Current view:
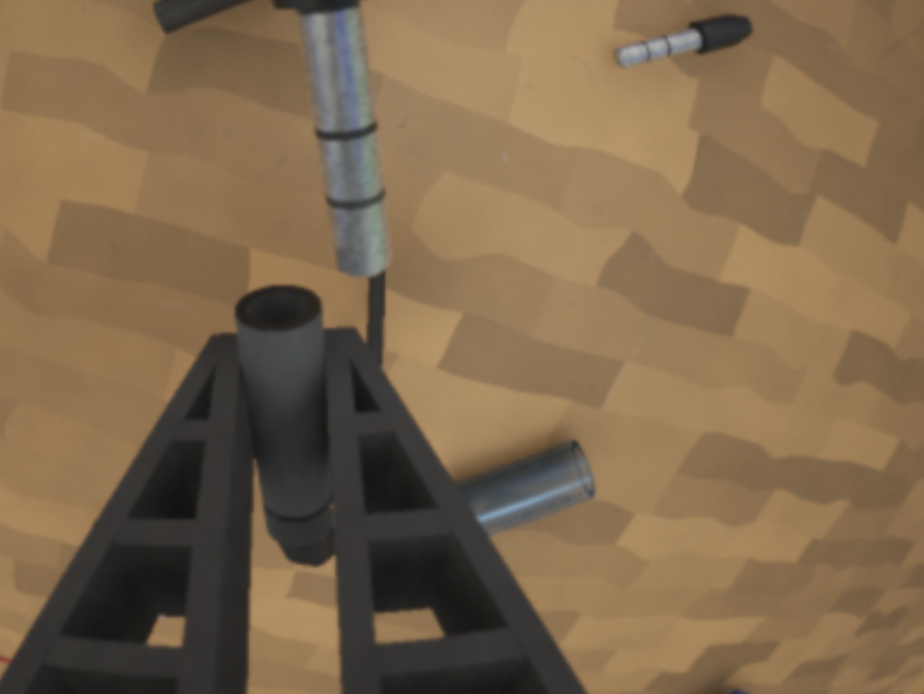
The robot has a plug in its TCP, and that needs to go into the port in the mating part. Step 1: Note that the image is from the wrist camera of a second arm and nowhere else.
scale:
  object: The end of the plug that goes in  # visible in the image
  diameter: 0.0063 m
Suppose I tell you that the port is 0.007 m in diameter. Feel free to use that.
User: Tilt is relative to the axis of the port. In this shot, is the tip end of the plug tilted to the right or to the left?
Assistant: It's tilted to the right.

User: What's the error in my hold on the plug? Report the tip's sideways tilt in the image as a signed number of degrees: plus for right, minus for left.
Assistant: 5.5°

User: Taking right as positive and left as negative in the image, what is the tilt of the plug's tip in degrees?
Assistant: 5.5°

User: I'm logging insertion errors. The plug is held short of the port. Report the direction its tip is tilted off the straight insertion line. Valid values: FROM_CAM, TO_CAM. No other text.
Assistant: FROM_CAM

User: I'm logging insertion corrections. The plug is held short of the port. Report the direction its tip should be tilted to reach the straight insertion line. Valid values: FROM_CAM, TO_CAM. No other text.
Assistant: TO_CAM

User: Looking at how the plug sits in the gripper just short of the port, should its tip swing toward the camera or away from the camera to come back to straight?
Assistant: Its tip should swing 3.3° toward the camera.

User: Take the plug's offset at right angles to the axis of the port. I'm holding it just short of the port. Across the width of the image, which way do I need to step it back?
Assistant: To the left.

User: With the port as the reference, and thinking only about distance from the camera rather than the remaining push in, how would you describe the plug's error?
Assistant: Further from the camera than the target

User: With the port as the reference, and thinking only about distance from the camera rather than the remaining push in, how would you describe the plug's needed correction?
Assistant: Closer to the camera

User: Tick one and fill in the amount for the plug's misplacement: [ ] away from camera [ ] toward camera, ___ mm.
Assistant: Away from camera, 2.0 mm
